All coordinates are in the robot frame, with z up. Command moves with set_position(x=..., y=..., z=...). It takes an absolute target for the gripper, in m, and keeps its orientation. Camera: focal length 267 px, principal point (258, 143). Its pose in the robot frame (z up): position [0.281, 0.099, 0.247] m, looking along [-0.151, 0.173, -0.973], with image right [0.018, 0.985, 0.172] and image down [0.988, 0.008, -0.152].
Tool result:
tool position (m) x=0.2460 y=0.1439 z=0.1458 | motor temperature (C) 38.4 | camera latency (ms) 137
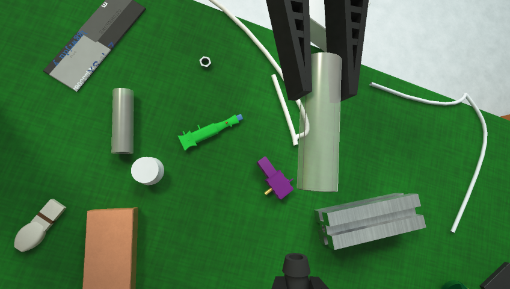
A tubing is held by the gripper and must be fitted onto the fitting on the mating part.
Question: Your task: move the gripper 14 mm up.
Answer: set_position(x=0.2460, y=0.1439, z=0.1598)
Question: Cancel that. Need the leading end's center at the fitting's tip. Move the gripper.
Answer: set_position(x=0.2735, y=0.1368, z=0.1371)
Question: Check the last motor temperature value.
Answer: 38.4 C
